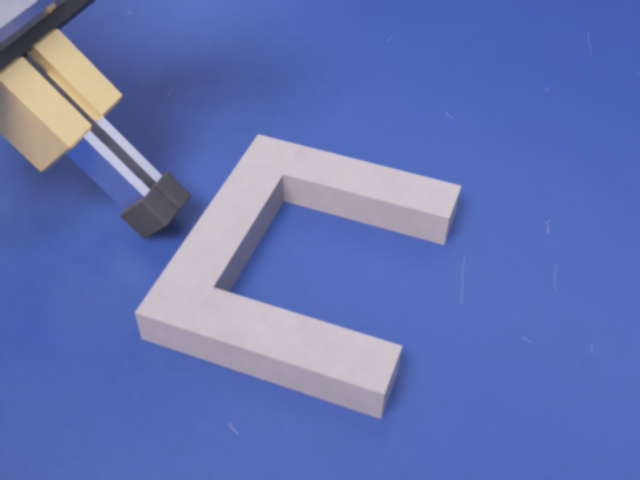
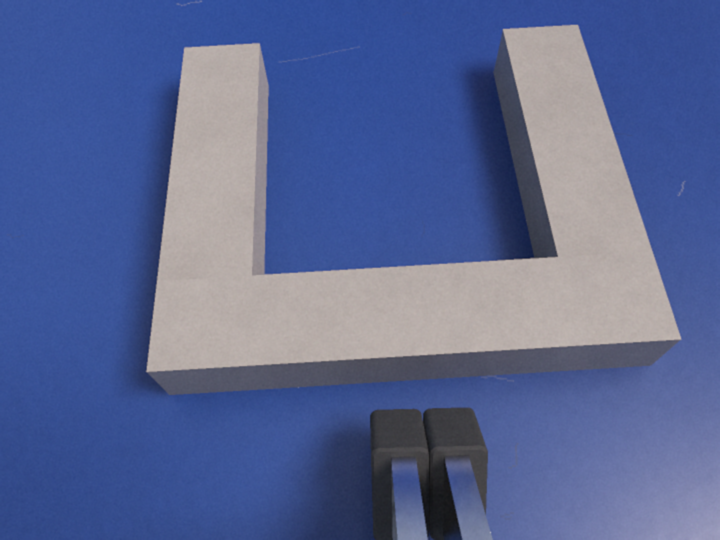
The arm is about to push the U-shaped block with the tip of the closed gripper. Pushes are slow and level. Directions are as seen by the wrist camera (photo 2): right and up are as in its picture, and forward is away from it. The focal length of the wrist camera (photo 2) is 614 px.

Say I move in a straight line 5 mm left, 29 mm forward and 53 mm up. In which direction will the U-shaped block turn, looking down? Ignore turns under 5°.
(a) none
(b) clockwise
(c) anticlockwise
a

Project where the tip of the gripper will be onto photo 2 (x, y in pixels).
(389, 202)
